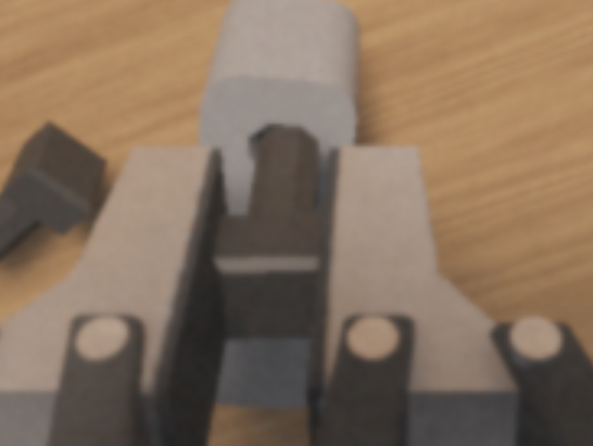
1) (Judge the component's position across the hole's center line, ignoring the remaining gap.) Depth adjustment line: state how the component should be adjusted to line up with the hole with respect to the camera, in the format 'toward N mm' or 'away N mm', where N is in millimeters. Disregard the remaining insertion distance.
away 6.3 mm

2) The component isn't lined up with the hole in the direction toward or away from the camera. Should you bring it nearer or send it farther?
Farther

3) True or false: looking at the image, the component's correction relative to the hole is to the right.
False

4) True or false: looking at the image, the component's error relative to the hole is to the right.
True
